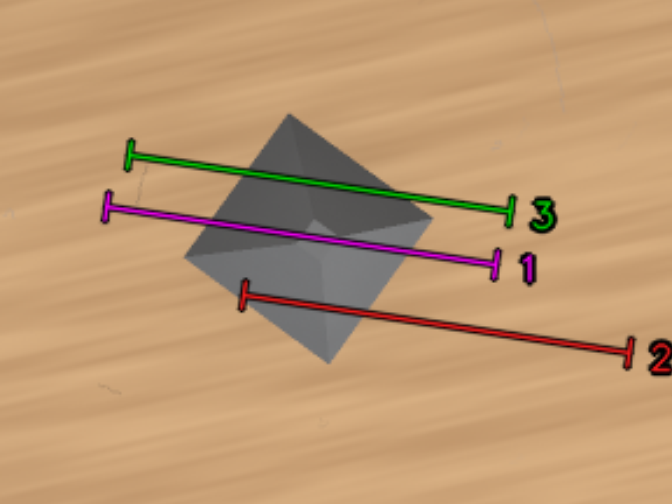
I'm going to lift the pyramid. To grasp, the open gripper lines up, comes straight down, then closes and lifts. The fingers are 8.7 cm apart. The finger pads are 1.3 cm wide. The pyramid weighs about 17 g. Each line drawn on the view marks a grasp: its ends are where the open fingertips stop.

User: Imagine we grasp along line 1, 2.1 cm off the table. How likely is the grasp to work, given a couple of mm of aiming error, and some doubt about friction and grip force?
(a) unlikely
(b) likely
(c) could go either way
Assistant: a
